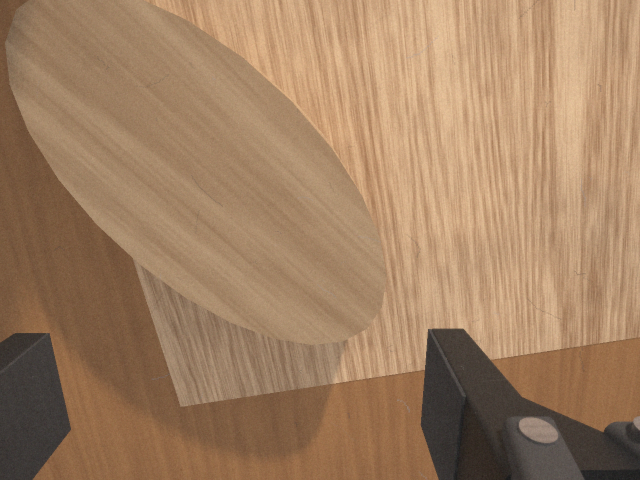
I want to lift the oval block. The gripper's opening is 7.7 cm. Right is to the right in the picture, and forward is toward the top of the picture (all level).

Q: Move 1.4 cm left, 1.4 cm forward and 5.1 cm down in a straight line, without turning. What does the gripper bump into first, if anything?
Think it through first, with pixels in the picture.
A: Path of the gripper's tip: [242, 380] to [223, 245]
Height above the table: 9.3 cm to 4.3 cm
Nothing is in the way.
Answer: Nothing
